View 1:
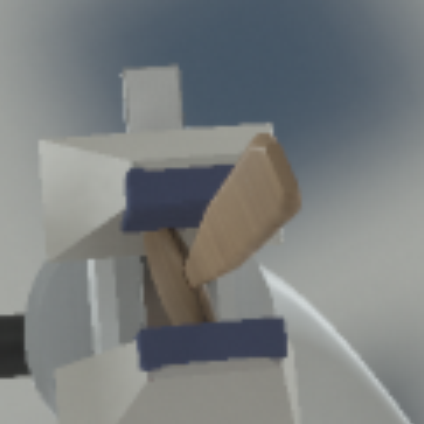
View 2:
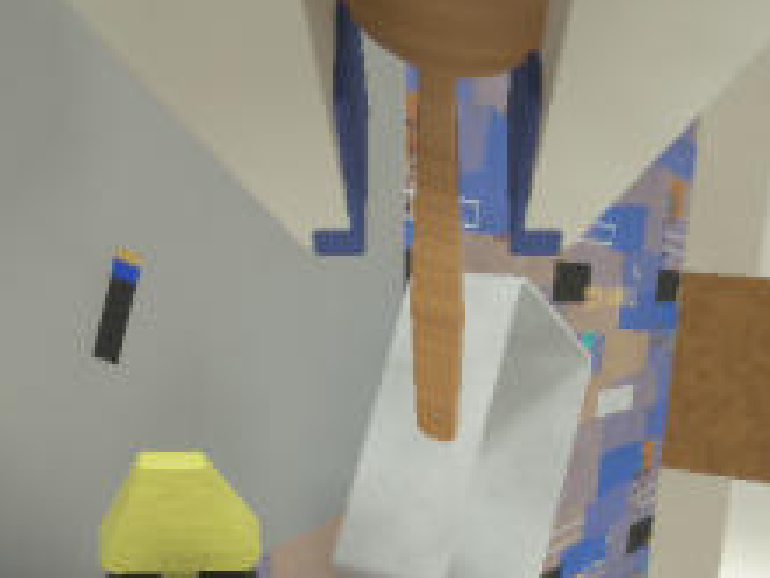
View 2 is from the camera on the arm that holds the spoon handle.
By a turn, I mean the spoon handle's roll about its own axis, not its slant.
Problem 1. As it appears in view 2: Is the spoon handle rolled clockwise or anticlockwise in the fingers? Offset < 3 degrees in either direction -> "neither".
clockwise
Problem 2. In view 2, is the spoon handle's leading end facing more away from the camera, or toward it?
away
